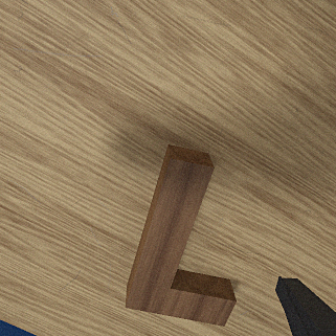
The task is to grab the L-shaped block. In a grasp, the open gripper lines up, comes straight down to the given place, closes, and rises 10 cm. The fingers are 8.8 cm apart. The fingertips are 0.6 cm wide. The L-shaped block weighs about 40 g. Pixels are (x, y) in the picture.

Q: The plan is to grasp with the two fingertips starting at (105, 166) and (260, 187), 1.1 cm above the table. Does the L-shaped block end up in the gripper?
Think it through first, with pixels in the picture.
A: Way in: clear.
The fingers overlap it by 0.7 cm from their tips.
Width at the pads: 2.4 cm
Once gripped, the pads press on it about 5° from head-on.
Weight: about 40 g
Center of mass: (173, 253), 5.6 cm horizontally from the middle of where it's gripped
The pads can hold that.
Answer: Yes
